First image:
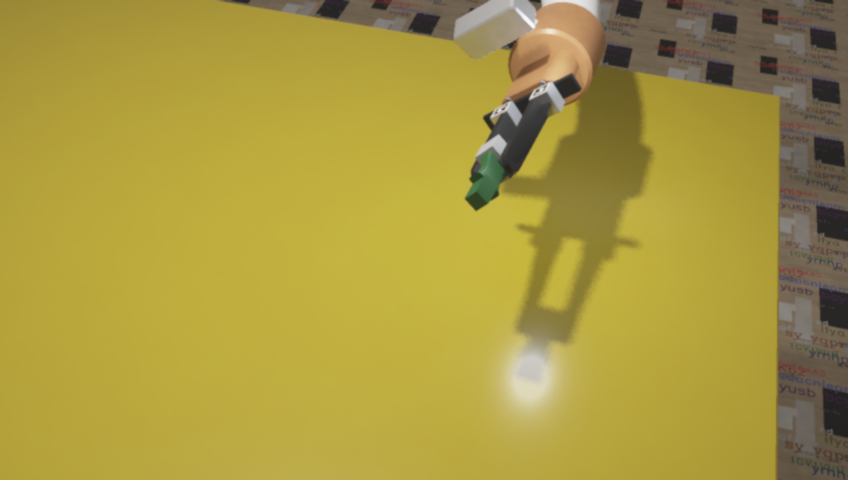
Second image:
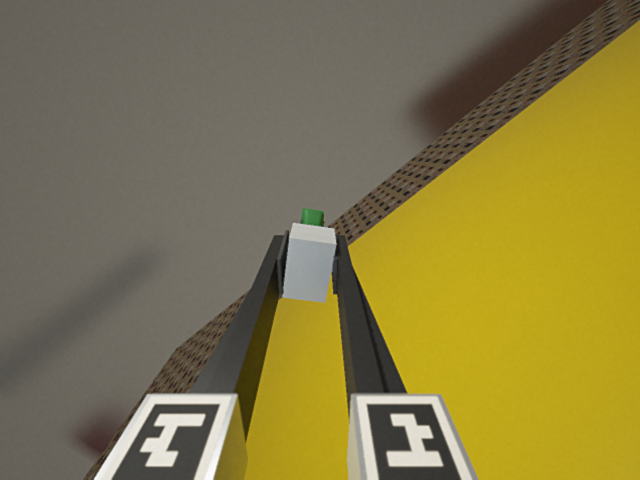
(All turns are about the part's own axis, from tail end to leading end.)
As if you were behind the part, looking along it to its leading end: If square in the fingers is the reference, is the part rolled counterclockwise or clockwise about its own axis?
Clockwise

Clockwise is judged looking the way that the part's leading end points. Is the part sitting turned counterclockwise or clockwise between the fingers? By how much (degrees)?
8.6° clockwise

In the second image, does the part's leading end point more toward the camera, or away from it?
Away

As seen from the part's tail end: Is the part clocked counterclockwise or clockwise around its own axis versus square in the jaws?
Clockwise
